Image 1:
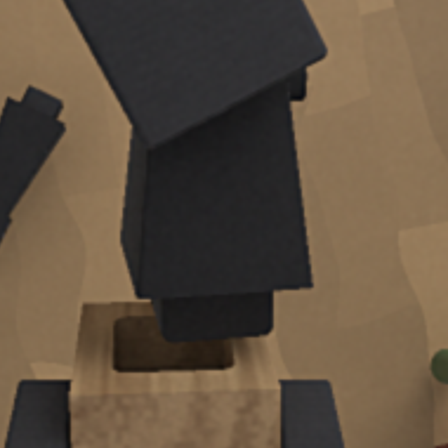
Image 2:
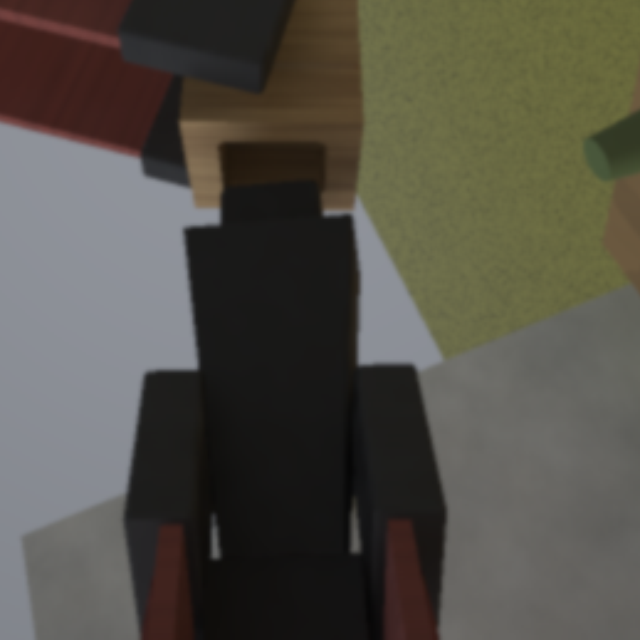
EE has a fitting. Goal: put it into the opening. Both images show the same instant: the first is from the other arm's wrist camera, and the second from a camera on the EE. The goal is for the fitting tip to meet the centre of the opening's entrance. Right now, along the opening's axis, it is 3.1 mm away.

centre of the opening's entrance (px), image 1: (171, 341)
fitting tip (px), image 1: (209, 317)
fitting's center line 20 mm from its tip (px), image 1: (208, 167)
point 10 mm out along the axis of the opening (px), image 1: (170, 269)
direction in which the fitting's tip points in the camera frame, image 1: [0.01, 0.99, 0.15]
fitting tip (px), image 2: (274, 204)
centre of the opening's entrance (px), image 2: (273, 169)
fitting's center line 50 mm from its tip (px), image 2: (288, 606)
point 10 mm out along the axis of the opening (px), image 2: (271, 233)
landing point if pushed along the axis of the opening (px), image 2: (274, 186)
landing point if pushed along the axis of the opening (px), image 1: (209, 339)

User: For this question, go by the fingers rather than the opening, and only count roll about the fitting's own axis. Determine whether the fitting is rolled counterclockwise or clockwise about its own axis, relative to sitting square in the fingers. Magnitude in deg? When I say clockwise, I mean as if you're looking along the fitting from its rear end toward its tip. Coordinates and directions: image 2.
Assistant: counterclockwise, 6 degrees

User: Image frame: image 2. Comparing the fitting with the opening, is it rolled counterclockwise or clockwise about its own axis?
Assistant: counterclockwise

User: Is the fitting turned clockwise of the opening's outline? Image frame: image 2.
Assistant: No.

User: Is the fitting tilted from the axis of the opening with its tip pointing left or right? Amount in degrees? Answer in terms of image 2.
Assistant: left, 3 degrees

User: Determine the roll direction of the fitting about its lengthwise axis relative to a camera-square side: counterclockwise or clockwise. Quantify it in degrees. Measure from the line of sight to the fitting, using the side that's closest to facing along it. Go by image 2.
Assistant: counterclockwise, 6 degrees

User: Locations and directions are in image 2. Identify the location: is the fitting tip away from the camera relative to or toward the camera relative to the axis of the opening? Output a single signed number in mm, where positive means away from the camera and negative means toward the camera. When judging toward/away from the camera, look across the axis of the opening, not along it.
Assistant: 4.9

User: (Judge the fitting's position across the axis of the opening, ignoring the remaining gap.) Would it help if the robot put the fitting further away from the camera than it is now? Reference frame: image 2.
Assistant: No
